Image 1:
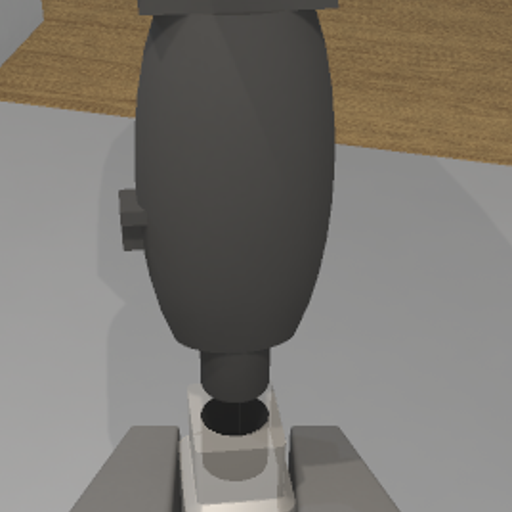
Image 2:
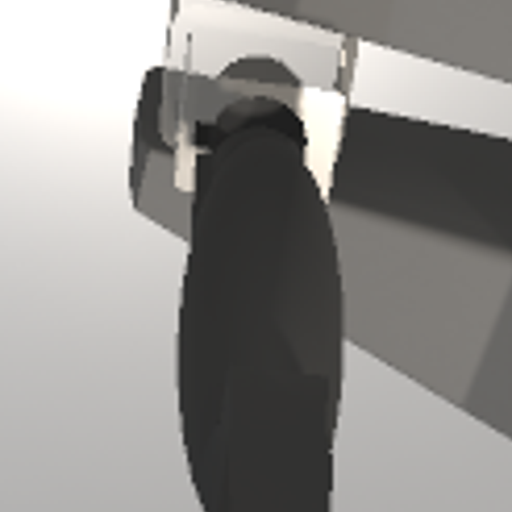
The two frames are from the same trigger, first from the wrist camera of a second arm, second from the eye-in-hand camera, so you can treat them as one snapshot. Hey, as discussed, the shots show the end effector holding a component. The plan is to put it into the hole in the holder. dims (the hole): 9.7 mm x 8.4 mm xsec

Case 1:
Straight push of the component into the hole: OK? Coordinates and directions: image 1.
Yes. It's lined up and straight, so push it straight in.
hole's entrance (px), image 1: [235, 414]
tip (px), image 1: [235, 382]
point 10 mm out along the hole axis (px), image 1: [235, 345]
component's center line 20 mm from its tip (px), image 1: [235, 227]
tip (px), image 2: [258, 170]
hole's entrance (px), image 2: [258, 142]
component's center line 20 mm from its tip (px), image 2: [259, 301]
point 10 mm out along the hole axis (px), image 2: [258, 202]
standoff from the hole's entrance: 4.7 mm
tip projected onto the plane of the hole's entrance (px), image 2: [258, 142]
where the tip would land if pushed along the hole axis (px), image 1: [235, 414]
